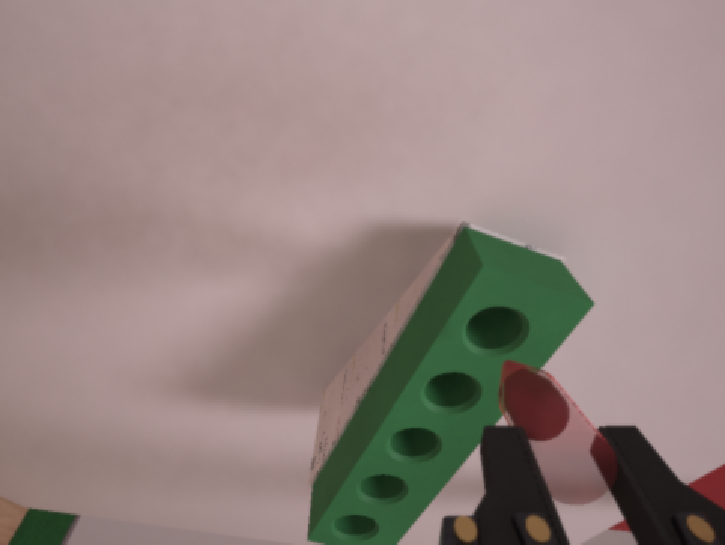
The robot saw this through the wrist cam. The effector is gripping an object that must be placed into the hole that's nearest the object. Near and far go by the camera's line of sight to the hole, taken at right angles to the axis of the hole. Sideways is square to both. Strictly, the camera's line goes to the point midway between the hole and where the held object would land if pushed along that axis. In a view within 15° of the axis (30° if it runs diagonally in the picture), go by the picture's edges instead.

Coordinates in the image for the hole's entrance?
(495, 332)
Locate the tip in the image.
(508, 366)
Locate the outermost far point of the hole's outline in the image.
(503, 351)
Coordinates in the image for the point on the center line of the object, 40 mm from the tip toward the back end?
(565, 450)
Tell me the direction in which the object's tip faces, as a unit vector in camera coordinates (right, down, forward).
[0.02, -0.09, 1.00]
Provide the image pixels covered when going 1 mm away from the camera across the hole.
1.8
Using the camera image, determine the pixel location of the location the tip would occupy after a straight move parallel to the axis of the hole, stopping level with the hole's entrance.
(494, 331)
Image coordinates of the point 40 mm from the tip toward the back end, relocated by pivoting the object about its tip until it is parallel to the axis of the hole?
(560, 490)
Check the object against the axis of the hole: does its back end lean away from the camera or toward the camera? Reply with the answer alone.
Toward
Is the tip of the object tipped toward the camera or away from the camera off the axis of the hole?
Away
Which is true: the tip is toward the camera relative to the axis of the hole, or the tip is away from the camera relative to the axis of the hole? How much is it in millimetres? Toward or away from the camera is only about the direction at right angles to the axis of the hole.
Toward, 0.5 mm
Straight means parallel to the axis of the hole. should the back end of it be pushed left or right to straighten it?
left
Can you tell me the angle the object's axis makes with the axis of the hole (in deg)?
20°
